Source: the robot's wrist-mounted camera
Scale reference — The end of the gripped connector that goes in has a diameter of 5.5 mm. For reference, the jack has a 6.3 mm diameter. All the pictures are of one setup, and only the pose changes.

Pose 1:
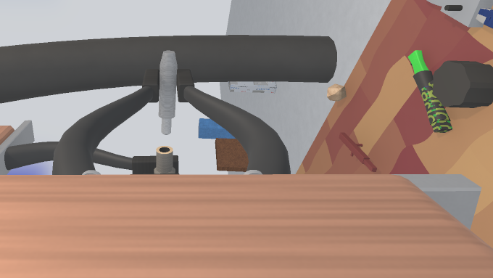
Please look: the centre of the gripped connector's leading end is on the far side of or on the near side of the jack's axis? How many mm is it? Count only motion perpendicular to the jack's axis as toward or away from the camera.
Near side, 1.1 mm

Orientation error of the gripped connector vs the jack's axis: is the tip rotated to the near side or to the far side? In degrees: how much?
Far side, 3.2°

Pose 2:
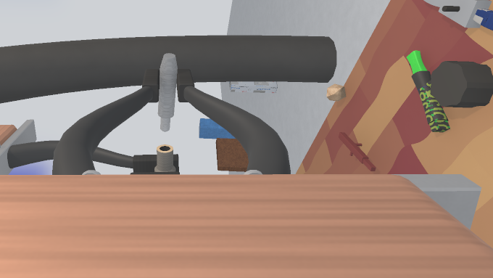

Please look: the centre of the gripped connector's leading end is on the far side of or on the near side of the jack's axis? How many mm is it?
Far side, 1.2 mm

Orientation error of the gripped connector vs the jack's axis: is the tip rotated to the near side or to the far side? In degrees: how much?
Far side, 12.8°

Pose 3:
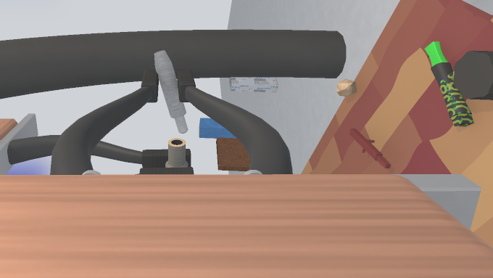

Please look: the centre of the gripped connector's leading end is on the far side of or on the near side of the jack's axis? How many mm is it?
Far side, 5.9 mm

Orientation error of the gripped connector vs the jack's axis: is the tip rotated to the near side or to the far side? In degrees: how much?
Far side, 1.6°
